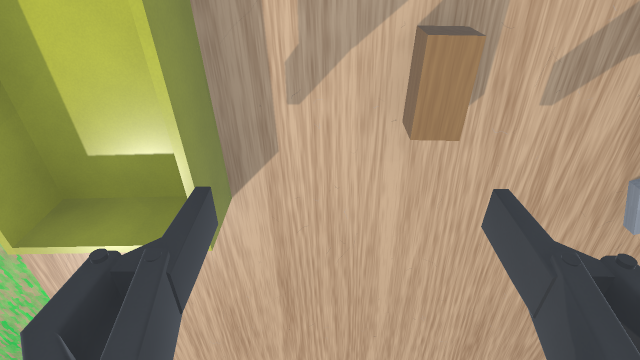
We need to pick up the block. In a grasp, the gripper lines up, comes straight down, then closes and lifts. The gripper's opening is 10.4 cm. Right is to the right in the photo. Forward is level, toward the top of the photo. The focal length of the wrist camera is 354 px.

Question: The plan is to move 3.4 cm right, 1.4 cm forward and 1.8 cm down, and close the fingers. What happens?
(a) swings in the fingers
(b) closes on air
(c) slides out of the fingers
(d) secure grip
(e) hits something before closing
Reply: b

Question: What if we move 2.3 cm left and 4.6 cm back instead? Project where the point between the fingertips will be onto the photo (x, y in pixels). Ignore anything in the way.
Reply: (294, 287)

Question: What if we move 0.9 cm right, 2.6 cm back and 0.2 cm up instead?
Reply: (370, 260)

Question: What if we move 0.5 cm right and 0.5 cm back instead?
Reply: (361, 217)

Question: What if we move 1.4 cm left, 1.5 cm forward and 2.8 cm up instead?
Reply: (311, 223)
